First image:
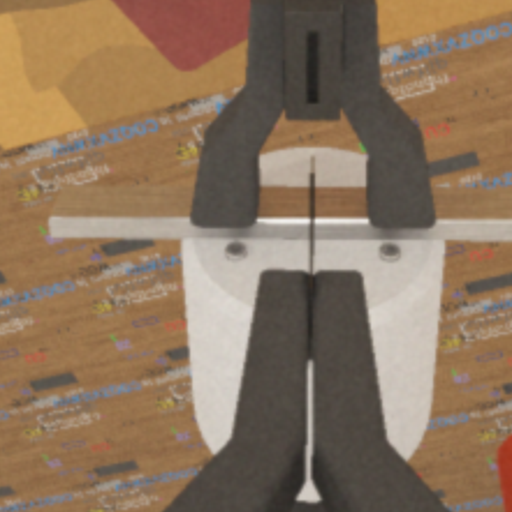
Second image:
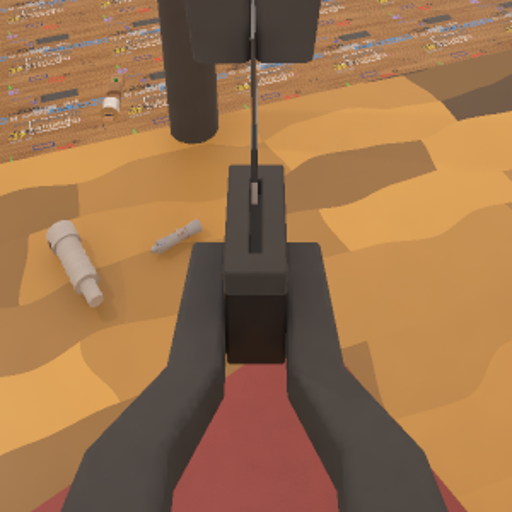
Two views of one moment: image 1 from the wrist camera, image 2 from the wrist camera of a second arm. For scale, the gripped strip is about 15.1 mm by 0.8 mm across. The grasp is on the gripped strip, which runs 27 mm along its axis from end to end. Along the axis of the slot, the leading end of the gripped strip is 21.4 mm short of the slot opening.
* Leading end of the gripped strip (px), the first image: (312, 190)
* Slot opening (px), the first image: (313, 69)
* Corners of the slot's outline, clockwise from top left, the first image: (307, 32), (319, 32), (318, 104), (307, 104)
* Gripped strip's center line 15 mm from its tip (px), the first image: (311, 259)
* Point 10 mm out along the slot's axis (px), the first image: (312, 102)
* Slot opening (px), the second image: (255, 213)
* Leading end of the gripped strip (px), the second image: (255, 164)
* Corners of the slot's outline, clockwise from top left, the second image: (250, 179), (261, 179), (262, 251), (249, 251)
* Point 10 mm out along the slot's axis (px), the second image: (255, 172)
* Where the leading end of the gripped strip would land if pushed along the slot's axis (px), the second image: (255, 259)
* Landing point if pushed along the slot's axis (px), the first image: (313, 111)

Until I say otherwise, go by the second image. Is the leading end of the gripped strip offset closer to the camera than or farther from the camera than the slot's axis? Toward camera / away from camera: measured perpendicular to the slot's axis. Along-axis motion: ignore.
Closer

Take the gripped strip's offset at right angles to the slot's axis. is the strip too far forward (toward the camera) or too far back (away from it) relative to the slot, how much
too far forward, 9.8 mm

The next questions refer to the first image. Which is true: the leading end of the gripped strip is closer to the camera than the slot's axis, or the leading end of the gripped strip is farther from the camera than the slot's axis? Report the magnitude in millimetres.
9.8 mm farther

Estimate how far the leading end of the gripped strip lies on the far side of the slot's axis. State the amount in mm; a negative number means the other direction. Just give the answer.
9.8
